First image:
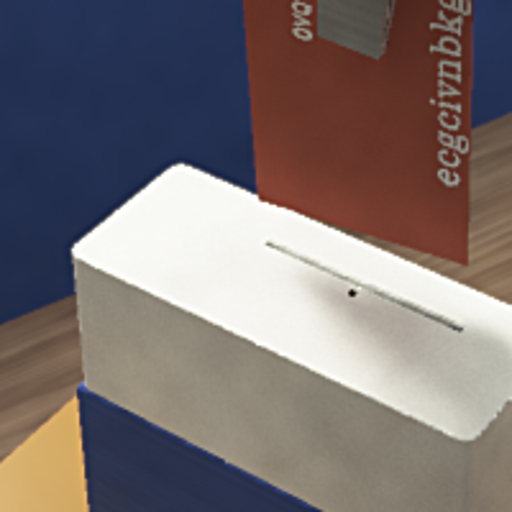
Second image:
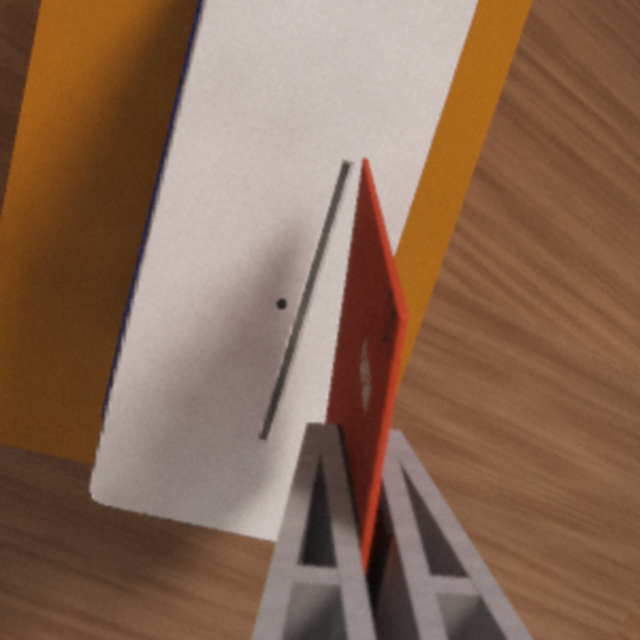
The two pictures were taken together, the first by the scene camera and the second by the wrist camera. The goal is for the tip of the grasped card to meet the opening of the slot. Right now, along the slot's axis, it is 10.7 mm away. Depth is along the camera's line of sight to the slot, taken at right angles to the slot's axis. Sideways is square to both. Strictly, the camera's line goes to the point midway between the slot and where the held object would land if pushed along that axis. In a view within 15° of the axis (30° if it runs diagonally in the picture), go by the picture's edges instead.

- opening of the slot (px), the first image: [362, 284]
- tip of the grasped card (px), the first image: [361, 232]
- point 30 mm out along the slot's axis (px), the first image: [362, 183]
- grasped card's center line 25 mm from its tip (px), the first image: [358, 155]
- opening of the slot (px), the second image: [303, 309]
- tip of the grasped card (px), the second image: [342, 313]
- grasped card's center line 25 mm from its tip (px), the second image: [345, 363]
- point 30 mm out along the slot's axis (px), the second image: [322, 363]
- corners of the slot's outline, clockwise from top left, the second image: [341, 167], [349, 169], [268, 438], [260, 436]
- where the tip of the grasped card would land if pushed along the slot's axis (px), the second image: [334, 297]
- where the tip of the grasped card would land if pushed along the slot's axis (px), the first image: [360, 267]
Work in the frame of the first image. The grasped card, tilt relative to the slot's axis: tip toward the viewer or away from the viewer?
away
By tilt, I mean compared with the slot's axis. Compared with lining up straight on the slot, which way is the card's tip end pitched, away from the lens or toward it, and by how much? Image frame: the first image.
Away from the lens, 7°
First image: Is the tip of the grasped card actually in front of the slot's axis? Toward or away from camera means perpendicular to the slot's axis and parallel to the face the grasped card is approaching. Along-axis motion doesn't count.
no
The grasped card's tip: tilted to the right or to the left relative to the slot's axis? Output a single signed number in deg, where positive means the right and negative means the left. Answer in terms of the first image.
1
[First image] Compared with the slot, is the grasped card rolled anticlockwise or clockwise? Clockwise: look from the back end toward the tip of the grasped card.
anticlockwise
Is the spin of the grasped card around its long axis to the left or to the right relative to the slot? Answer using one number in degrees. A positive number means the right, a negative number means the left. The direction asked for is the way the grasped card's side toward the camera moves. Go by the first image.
9
